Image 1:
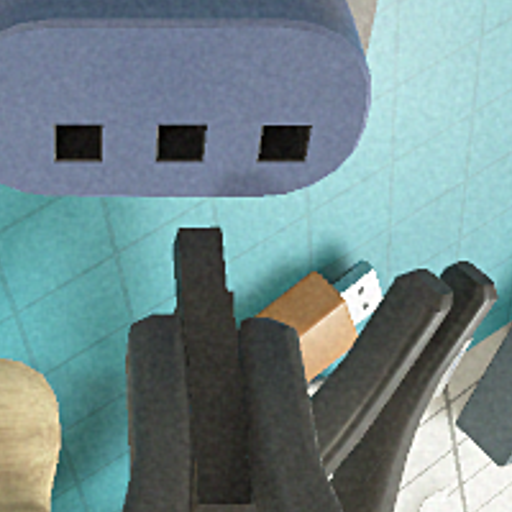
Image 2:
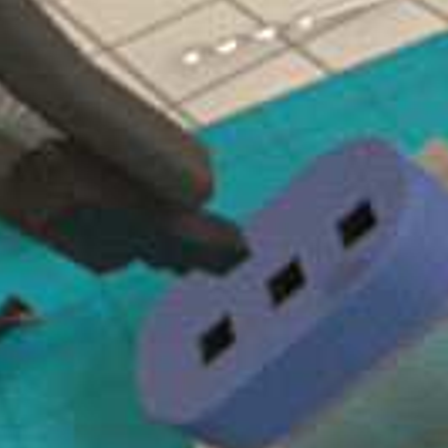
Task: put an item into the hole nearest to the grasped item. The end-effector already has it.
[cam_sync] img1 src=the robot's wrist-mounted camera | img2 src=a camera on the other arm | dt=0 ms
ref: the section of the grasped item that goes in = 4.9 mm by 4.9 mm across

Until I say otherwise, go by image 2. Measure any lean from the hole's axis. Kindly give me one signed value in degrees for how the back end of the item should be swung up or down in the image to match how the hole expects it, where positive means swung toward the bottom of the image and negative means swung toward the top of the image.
-7°

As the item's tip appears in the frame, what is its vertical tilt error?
Tip tilted up

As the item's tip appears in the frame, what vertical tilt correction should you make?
Tip tilted down

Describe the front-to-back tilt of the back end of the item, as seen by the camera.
Leaning toward the camera

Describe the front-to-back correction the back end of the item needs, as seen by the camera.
Leaning away from the camera

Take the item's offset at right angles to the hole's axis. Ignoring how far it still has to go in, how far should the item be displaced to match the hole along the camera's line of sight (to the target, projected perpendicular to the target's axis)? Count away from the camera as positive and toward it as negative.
+4 mm

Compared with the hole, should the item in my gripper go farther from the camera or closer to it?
It should go farther from the camera.
